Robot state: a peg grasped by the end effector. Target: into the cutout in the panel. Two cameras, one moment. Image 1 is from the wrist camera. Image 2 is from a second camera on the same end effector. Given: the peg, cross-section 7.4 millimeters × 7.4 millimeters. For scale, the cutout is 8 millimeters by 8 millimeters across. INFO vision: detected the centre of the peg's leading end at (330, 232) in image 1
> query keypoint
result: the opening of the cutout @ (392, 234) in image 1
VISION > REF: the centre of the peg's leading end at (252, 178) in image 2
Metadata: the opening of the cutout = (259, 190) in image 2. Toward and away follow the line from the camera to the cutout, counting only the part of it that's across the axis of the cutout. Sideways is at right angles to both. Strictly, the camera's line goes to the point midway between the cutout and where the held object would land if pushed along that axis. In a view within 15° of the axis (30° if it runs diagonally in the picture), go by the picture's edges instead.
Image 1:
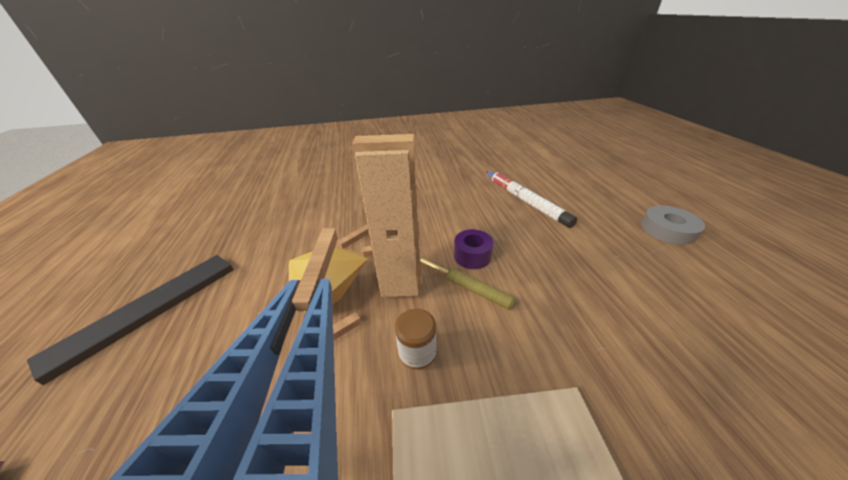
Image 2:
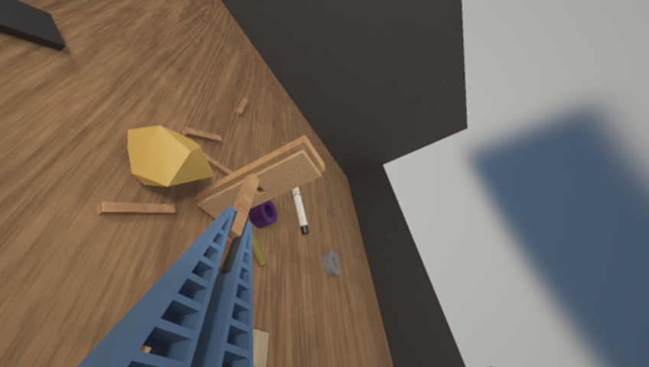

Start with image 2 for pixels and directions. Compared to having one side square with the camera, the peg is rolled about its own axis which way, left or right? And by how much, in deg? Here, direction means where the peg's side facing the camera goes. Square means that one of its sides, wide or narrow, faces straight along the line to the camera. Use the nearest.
Hard to tell from this view: somewhere between 15 degrees right and 58 degrees right. I'd look again from closer, or from another side.
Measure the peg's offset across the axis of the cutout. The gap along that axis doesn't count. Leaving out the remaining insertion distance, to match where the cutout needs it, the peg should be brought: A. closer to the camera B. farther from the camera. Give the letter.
B
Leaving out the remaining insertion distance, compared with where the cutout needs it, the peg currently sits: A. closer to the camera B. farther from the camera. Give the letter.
A
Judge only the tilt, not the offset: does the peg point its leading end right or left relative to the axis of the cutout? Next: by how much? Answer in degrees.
2 degrees right
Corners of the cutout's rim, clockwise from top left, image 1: (386, 230), (397, 230), (398, 239), (387, 239)
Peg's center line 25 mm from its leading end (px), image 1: (318, 263)
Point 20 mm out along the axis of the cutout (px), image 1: (390, 253)
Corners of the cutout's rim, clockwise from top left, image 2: (253, 189), (259, 186), (265, 191), (258, 194)
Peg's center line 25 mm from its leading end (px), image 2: (243, 201)
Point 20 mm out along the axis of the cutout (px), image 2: (255, 205)
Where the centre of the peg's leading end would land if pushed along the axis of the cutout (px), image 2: (259, 155)
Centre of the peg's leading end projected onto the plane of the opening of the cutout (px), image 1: (341, 205)
